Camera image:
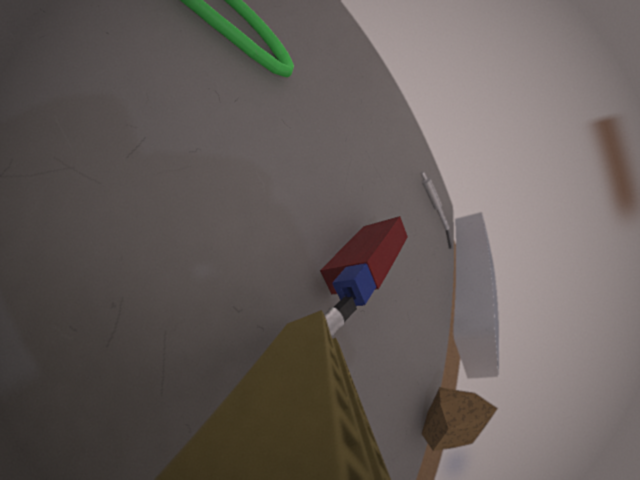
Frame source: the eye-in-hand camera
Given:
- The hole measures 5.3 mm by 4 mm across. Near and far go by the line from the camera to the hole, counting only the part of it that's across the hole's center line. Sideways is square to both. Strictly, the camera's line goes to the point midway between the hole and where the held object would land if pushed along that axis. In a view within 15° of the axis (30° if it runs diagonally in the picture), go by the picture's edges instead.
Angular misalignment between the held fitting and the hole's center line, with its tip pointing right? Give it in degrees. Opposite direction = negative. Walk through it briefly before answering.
Tip at (350, 302)
10 mm back along its center line: (332, 320)
If it were straight, that would be at (337, 321)
The difference has a component of 4.0 px left
At about 3.14 px/mm, that's 4.0 / 3.14 = 1.3 mm
Its back end leans asin(1.3 / 10) = 7° that way, so its tip points right
=> +7

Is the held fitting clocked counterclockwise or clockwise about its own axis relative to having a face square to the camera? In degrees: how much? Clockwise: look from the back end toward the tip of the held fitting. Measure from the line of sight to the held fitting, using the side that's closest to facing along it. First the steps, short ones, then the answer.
Across its tip, its midline runs from (348, 296) to (353, 308)
Square to the camera, that would run from (345, 297) to (355, 307)
So it's rolled about 35° clockwise
=> Clockwise, 35 degrees

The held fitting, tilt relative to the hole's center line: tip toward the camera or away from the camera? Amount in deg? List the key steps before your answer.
If it were straight, the held fitting would be seen about 46° from end-on
It's seen about 53° from end-on
Its back end leans 53 - 46 = 7° away from the camera, so its tip points toward the camera
=> Toward, 7 degrees

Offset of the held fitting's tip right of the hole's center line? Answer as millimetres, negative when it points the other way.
+2.3

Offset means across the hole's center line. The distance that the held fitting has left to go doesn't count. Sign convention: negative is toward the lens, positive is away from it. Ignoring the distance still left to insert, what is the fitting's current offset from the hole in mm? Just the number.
1.7

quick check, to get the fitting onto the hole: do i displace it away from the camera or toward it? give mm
toward the camera, 1.7 mm
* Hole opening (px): (348, 293)
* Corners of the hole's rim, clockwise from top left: (341, 288), (350, 286), (356, 299), (346, 300)
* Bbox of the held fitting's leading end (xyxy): [344, 296, 357, 308]
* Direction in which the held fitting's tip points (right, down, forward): [0.65, -0.43, 0.62]
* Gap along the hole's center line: 1.1 mm
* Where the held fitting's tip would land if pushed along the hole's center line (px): (352, 300)
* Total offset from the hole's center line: 2.8 mm
